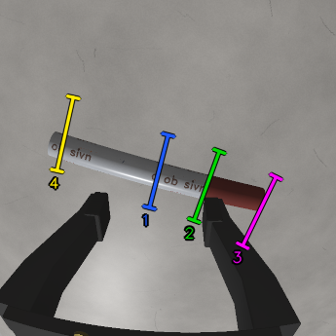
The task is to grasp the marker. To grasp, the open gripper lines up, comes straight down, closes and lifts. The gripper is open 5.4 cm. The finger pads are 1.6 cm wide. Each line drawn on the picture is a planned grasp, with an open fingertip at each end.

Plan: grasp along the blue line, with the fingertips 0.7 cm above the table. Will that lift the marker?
Yes.
